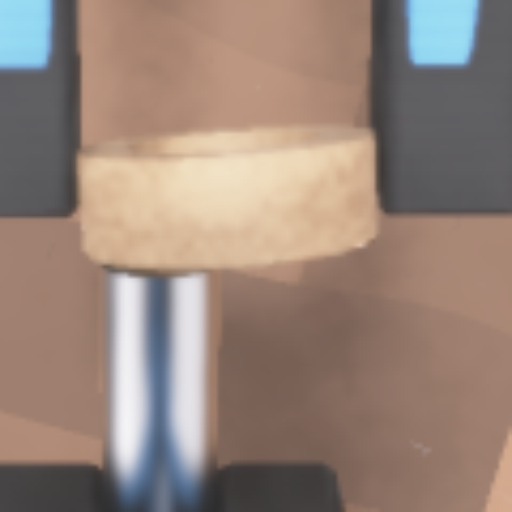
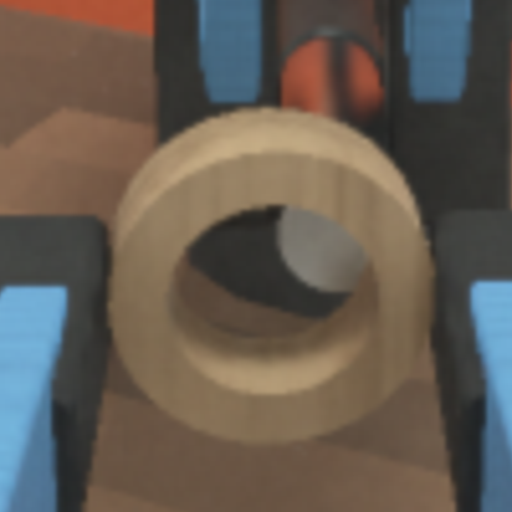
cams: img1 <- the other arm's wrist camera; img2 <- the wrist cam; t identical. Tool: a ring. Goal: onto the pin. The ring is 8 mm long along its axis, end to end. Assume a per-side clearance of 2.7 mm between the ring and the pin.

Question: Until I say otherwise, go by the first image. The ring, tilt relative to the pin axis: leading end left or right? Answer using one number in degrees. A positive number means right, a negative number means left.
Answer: 4
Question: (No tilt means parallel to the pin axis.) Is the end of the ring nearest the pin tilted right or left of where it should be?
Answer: right
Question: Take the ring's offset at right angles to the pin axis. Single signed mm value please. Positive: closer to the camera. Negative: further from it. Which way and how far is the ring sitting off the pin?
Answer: -1
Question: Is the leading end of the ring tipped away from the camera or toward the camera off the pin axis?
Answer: Toward
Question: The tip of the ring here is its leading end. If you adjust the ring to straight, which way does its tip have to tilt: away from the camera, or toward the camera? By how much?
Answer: Away from the camera, 5 degrees
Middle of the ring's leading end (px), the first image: (230, 243)
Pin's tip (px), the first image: (159, 262)
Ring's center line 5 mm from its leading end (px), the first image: (226, 178)
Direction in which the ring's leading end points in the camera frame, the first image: [0.07, 0.97, 0.22]
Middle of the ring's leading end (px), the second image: (266, 250)
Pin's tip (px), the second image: (341, 234)
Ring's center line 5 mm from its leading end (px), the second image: (270, 282)
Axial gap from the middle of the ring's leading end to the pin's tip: 1 mm
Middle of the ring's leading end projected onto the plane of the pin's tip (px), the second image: (266, 243)
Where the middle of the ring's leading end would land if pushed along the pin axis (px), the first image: (230, 260)
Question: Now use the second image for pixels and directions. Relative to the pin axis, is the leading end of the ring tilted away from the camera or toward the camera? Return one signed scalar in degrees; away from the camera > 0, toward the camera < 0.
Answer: -5
